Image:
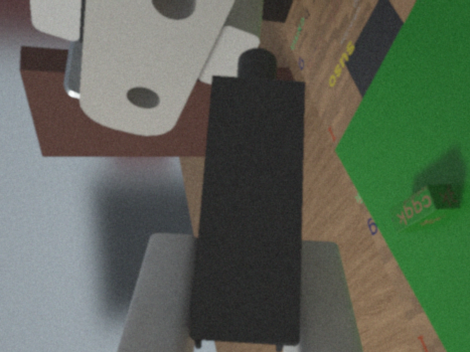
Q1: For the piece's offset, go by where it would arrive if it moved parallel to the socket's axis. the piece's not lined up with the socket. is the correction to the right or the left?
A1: to the left
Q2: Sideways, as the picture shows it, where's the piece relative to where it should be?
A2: Too far right
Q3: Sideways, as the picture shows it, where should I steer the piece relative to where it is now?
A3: Further left
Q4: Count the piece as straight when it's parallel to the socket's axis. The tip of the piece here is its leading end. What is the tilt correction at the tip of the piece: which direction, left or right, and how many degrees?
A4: Left, 2°
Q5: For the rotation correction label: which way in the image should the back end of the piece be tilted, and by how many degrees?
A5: Right, 2°
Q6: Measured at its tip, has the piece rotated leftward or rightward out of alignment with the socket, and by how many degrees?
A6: Rightward, 2°
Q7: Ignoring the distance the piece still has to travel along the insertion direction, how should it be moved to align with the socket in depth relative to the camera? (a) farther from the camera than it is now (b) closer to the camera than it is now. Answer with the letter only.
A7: b
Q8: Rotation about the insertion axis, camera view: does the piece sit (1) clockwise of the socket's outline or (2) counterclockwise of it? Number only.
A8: 2
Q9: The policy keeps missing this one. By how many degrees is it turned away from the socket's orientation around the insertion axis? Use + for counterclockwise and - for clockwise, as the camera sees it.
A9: 22°
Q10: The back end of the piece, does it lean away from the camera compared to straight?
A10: Yes
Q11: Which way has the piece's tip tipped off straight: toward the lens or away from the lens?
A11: Toward the lens, by 4°.
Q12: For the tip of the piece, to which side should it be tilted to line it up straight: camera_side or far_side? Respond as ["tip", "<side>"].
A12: ["tip", "far_side"]
